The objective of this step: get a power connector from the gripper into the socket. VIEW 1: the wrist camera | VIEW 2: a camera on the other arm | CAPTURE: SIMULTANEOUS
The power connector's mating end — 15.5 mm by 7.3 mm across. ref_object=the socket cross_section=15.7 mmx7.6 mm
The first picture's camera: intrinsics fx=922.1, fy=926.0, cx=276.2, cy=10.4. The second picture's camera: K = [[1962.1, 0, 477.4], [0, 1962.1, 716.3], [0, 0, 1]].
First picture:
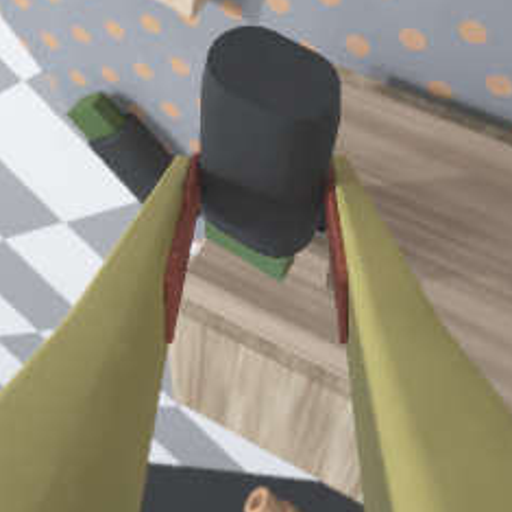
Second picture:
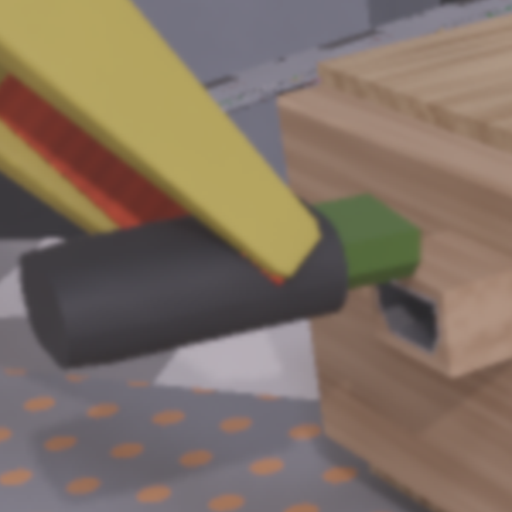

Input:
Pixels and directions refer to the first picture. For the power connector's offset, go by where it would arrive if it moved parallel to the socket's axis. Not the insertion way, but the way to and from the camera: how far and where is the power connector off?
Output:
10.1 mm too close to the camera
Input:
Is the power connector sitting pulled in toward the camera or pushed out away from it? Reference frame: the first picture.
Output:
Pulled in toward the camera, 10.1 mm.
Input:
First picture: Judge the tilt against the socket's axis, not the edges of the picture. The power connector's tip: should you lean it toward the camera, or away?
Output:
toward
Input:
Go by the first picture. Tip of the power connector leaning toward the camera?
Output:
No
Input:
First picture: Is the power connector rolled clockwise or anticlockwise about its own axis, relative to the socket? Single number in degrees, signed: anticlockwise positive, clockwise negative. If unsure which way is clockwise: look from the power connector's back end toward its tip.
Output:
-3.7
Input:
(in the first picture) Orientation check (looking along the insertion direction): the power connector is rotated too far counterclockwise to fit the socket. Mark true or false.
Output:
False
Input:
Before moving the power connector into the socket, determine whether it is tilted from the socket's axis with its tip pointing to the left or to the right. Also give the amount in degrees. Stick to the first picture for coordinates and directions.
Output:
Left, 3.0°
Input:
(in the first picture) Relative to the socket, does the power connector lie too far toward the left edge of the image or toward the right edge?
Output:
It lies too far toward the left edge.
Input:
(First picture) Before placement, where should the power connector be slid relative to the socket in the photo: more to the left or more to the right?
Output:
It should be slid more to the right.
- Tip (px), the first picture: (253, 243)
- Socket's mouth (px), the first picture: (293, 200)
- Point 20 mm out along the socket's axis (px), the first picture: (298, 132)
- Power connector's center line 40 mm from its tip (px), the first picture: (269, 110)
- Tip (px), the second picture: (396, 236)
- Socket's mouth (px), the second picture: (408, 315)
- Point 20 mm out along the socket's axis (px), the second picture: (281, 356)
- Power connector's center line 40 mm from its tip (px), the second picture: (112, 296)
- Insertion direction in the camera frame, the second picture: [0.84, -0.36, 0.42]
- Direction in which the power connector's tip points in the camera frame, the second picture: [0.88, -0.28, 0.38]
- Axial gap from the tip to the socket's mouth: 1.4 mm
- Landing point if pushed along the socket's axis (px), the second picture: (405, 233)
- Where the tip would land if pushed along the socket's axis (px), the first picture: (253, 248)
